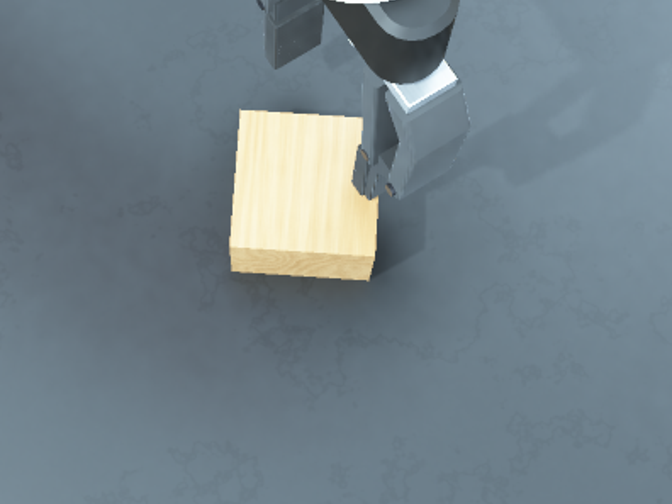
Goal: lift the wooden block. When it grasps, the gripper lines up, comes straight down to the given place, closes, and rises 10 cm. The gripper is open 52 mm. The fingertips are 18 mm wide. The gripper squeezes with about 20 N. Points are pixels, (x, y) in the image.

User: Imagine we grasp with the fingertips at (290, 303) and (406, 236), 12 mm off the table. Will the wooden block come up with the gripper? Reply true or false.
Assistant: false
